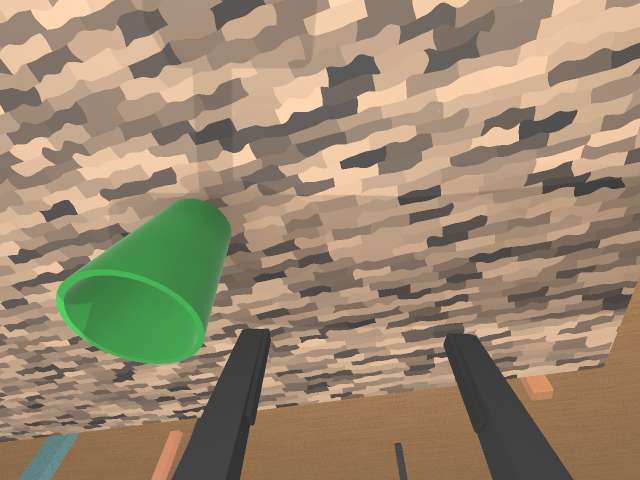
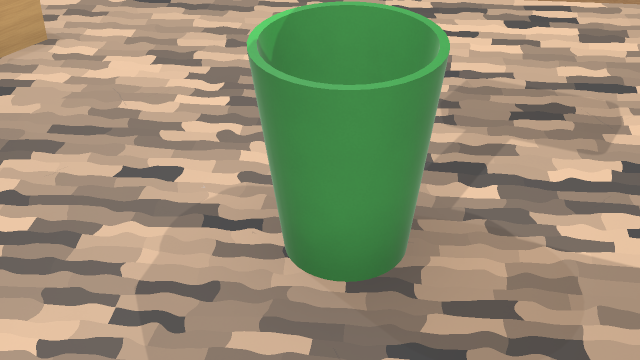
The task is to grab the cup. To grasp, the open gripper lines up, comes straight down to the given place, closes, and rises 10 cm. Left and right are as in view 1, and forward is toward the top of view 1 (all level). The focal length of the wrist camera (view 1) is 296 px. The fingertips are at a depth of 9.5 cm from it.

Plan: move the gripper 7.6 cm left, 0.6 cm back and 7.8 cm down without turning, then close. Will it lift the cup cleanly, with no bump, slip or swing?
No.
